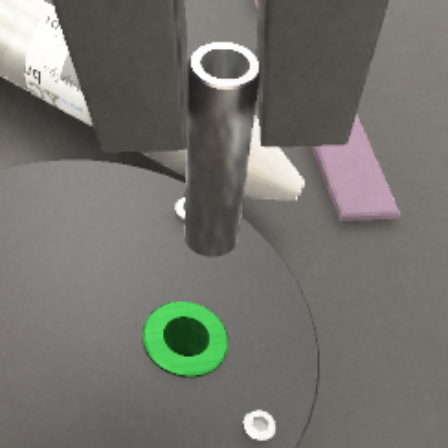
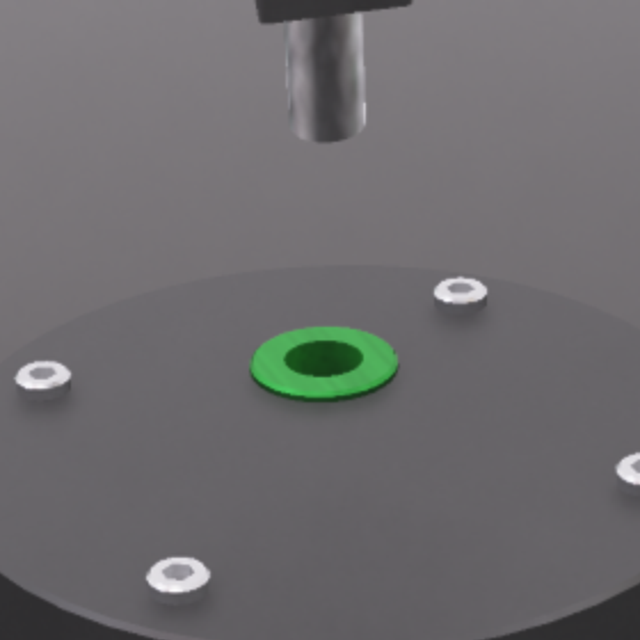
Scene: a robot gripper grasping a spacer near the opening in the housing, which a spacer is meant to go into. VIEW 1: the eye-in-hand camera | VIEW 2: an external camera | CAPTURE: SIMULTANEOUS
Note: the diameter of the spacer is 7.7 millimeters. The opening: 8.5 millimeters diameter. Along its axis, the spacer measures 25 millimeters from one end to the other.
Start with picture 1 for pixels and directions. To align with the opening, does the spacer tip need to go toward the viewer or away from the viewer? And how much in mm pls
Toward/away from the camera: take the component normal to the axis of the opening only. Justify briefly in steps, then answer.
Picture 1: bottom at (211, 236), opening at (186, 336)
Picture 2: bottom at (327, 122), opening at (323, 358)
Let g be the gap along the axis, d the offset away from picture 1's camera, and s the offset to the right in picture 1
s ≈ -0.8 mm
In picture 1 it looks 14.4 mm out along the axis: 0.57 g + 0.82 d + 0.01 s = 14.4
In picture 2 it looks 23.6 mm out along the axis: 0.89 g + 0.06 d + 0.45 s = 23.6
Solving: g = 27.0 mm, d = -1.2 mm
Final answer: 1.2 mm away
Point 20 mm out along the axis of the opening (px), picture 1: (208, 264)
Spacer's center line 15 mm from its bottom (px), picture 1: (218, 145)
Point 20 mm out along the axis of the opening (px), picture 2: (319, 183)
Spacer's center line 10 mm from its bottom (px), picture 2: (323, 33)
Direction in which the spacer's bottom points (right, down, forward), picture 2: [0.08, 0.76, 0.65]
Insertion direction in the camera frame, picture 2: [0.05, 0.84, 0.53]
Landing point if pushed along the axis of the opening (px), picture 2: (332, 362)
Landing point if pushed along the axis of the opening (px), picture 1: (180, 339)

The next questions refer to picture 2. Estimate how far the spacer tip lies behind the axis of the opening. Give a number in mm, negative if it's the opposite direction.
-0.9

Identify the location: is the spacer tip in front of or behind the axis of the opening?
In front
